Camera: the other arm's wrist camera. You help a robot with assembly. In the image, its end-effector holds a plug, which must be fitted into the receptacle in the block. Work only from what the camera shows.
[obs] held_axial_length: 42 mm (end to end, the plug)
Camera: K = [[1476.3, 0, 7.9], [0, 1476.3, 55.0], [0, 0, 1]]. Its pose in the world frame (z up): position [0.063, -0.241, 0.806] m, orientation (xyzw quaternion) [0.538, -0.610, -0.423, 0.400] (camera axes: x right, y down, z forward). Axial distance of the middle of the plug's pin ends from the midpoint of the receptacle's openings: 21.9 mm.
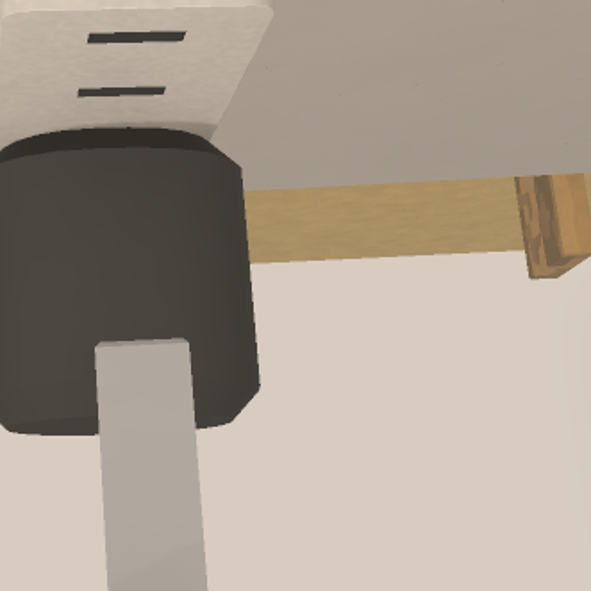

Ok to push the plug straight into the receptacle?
Not yet. Roll the plug 6 degrees clockwise, as seen from its rear end. Then slide it straight in.
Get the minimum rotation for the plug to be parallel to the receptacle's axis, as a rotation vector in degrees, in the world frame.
[0, -1, 0]
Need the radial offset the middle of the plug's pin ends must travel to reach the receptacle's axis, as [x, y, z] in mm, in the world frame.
[0.0, -0.3, 0.0]
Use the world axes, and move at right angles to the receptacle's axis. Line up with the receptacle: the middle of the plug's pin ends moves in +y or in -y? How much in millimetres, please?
0.3 mm -y
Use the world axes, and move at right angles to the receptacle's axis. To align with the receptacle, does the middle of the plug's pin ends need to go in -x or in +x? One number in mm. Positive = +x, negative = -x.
0.0
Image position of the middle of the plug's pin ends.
(142, 355)
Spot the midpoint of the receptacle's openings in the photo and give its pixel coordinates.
(128, 65)
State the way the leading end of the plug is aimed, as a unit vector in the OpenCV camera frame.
[-0.03, -0.94, 0.35]
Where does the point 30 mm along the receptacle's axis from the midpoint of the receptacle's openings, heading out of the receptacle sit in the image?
(153, 472)
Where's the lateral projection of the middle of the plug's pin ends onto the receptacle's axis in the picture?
(146, 355)
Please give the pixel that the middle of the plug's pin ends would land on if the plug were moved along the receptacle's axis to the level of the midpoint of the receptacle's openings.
(124, 66)
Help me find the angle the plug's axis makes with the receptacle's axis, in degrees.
1
